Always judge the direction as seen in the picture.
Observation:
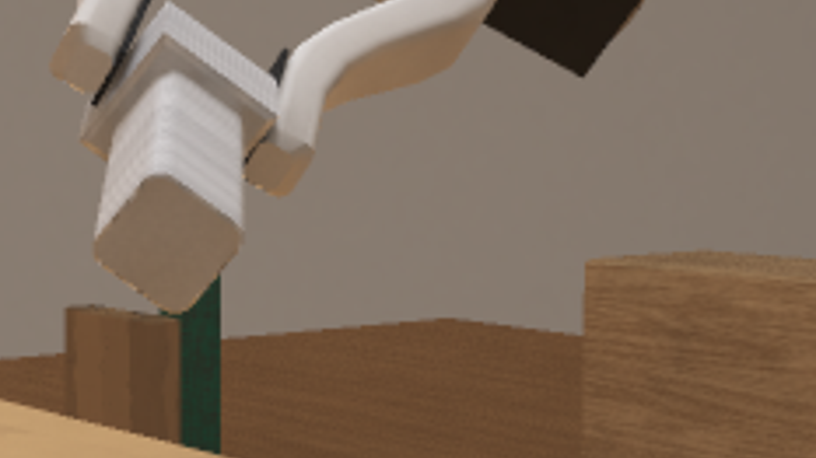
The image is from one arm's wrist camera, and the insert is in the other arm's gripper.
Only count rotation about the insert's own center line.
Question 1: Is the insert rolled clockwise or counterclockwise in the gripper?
Clockwise
